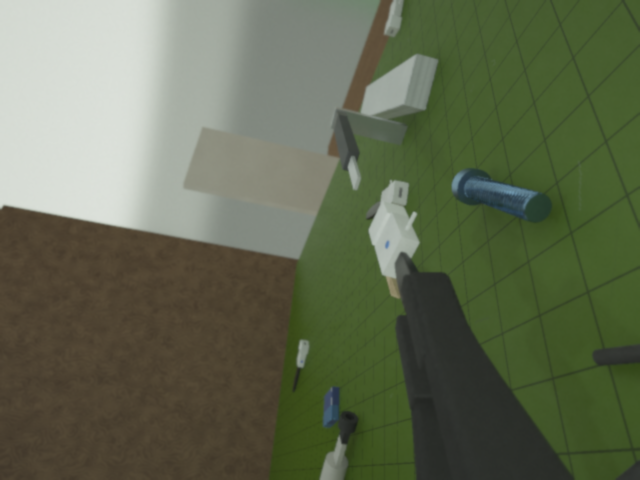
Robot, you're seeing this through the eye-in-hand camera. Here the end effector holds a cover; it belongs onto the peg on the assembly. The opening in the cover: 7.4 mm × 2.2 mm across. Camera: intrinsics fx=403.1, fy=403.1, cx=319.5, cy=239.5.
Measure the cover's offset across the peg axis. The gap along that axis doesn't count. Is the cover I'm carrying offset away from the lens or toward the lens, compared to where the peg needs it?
It's offset away from the lens.
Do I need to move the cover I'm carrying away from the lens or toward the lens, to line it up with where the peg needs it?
I need to move it toward the lens.
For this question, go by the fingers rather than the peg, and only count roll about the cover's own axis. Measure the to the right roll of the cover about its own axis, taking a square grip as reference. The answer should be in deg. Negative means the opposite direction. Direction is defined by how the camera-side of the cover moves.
+19
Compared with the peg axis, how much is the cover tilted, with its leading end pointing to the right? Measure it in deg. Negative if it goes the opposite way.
0
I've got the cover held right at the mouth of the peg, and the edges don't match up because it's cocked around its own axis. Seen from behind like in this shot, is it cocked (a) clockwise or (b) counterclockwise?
a
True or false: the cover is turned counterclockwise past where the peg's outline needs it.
False
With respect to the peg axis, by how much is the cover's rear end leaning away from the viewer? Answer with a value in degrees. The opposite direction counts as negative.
0
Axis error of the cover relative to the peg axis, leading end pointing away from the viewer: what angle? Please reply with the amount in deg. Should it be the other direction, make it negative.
0
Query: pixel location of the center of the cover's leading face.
(386,219)
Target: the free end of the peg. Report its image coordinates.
(357,183)
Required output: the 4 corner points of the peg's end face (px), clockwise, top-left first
(357,176), (361,177), (357,190), (353,189)
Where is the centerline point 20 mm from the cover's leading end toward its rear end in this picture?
(395,243)
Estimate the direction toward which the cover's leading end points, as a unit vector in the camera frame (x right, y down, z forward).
[-0.03, -0.52, 0.85]
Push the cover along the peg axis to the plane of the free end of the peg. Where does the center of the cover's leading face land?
(375,190)
